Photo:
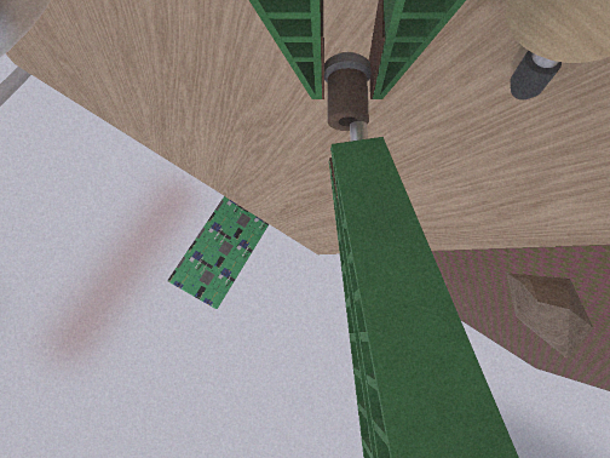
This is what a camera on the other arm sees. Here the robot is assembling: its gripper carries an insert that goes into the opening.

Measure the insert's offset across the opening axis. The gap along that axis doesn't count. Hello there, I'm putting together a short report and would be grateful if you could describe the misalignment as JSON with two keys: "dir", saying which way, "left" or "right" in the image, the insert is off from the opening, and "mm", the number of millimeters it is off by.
{"dir": "right", "mm": 4}
